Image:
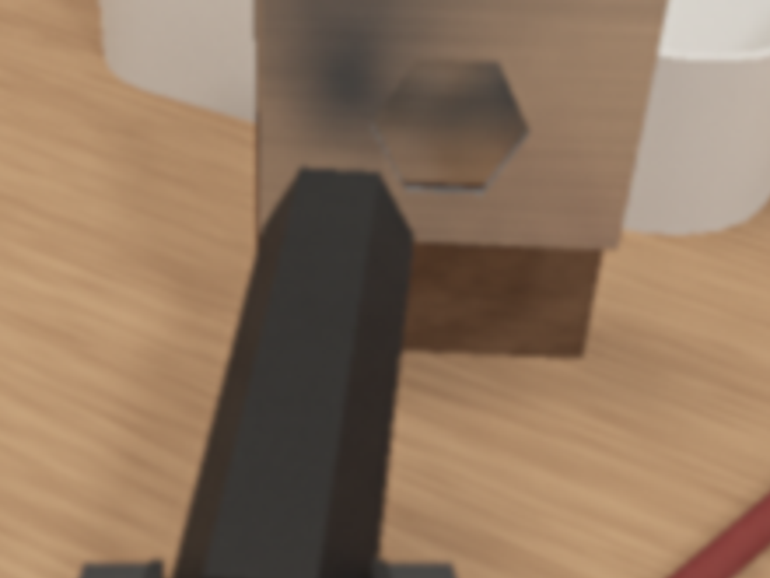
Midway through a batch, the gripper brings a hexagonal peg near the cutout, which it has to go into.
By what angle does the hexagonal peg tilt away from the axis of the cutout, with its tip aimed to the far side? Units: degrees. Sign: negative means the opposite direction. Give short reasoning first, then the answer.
Tip at x=338, y=230
50 mm back along its center line: x=299, y=441
If it were straight, that would be at x=324, y=437
The difference has a component of 5.0 px to the far side
At about 6.46 px/mm, that's 5.0 / 6.46 = 0.8 mm
Its tail end leans asin(0.8 / 50) = 1° that way, so its tip points to the near side
Answer: -1
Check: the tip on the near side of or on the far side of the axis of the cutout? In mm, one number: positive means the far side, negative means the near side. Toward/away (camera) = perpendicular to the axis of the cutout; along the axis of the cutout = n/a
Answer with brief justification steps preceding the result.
Tip at x=338, y=230, cutout at x=450, y=128
Gap along the axis ≈ 24.3 mm
Pushed straight in, it lands at x=343, y=154
Its miss has a component of 23.9 px to the far side
Scale that way ≈ 5.88 px/mm
Offset = 23.9 / 5.88 = 4.1 mm
Answer: 4.1
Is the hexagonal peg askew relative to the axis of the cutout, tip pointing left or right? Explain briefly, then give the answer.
Tip at x=338, y=230
50 mm back along its center line: x=299, y=441
If it were straight, that would be at x=324, y=437
The difference has a component of 25.2 px left
At about 8.13 px/mm, that's 25.2 / 8.13 = 3.1 mm
Its tail end leans asin(3.1 / 50) = 4° that way, so its tip points right
Answer: right
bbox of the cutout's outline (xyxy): [375, 59, 526, 193]
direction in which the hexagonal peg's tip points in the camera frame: [0.12, -0.70, 0.70]
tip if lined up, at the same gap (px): x=454, y=203
